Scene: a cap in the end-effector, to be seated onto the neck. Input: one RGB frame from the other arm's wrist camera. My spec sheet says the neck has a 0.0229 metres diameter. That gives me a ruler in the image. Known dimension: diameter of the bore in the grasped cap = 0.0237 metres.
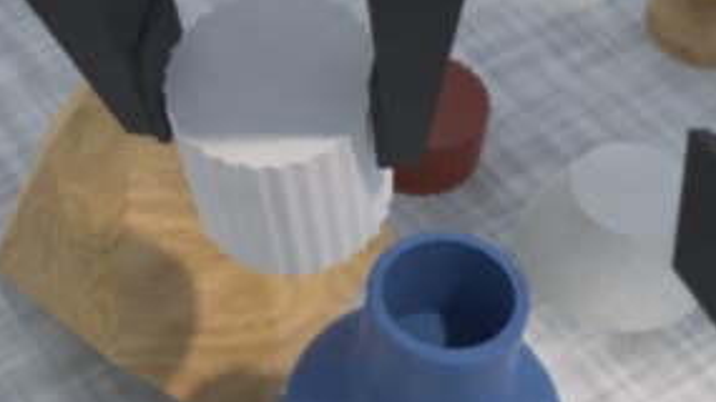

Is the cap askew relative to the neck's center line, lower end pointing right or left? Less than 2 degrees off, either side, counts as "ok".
right
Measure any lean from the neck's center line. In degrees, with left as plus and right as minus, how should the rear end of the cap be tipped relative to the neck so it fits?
-7°
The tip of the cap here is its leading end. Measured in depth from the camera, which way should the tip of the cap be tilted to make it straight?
Toward the camera
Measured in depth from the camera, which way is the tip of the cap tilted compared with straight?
Away from the camera
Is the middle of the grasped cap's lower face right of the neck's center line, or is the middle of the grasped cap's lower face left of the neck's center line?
left
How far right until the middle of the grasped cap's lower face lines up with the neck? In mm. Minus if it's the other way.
23.3
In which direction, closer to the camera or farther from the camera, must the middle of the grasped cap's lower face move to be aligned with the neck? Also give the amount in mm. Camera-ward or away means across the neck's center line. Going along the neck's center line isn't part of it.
closer, 7.5 mm
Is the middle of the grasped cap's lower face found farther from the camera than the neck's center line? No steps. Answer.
yes
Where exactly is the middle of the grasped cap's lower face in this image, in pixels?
(293, 189)
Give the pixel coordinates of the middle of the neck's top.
(448, 293)
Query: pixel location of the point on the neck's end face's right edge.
(527, 304)
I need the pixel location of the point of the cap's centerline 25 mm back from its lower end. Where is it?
(274, 89)
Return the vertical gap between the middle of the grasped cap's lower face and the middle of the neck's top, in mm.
9.1 mm
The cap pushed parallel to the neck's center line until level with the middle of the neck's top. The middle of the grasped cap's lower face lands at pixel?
(291, 228)
